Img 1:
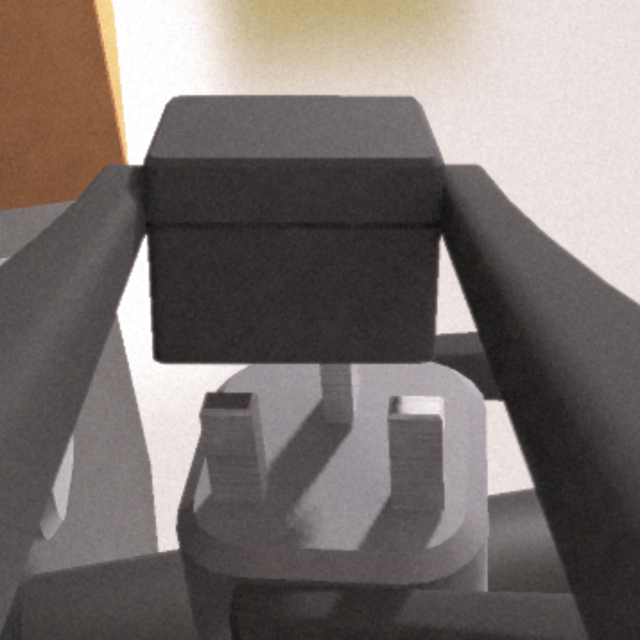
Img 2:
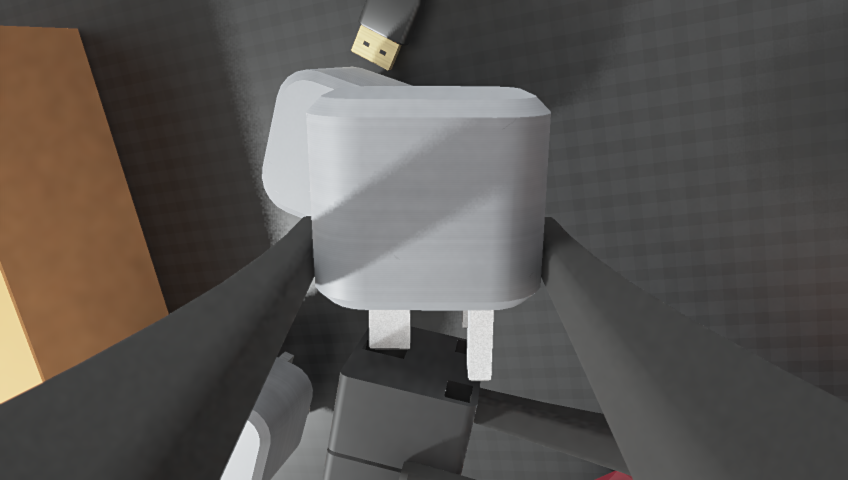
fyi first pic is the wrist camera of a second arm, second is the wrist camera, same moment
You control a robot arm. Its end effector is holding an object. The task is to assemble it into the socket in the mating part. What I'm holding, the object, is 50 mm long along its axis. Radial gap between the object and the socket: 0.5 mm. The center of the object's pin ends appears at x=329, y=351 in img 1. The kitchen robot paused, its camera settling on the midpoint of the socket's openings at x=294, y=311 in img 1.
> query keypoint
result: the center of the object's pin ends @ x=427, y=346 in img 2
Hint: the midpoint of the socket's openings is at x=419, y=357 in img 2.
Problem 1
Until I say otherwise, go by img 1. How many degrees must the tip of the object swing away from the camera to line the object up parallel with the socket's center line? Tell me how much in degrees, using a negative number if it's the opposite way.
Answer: 10
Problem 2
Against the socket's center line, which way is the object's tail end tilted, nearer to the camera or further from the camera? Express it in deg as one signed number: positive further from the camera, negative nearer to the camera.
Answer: 10
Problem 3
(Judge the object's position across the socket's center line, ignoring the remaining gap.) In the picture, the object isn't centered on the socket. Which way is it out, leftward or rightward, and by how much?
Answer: Rightward, 4.4 mm
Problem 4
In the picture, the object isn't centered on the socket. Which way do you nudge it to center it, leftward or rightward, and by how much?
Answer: Leftward, 4.4 mm
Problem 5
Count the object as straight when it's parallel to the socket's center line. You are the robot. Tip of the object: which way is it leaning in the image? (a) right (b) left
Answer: b
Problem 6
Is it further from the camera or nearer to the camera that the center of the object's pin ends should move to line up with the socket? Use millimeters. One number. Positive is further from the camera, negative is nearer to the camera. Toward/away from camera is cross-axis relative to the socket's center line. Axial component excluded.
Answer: 1.4
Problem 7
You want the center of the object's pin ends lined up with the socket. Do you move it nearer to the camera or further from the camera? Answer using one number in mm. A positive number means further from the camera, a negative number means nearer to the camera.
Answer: 1.4
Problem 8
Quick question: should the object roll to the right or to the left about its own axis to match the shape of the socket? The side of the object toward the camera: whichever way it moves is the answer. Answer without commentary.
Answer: right
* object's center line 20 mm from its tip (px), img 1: x=339, y=471
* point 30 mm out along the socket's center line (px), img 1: x=294, y=516
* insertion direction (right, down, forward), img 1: [0.01, -0.94, -0.35]
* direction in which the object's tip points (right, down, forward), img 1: [-0.07, -0.86, -0.51]
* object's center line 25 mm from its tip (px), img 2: x=427, y=227
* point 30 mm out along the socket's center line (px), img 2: x=447, y=221
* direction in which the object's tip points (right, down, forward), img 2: [0.00, 0.96, 0.29]
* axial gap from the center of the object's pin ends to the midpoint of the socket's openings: 4.8 mm
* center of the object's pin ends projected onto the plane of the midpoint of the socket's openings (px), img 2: x=423, y=367
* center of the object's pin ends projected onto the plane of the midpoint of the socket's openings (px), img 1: x=330, y=316
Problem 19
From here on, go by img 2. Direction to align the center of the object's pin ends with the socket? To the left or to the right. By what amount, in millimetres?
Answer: 1.2 mm left
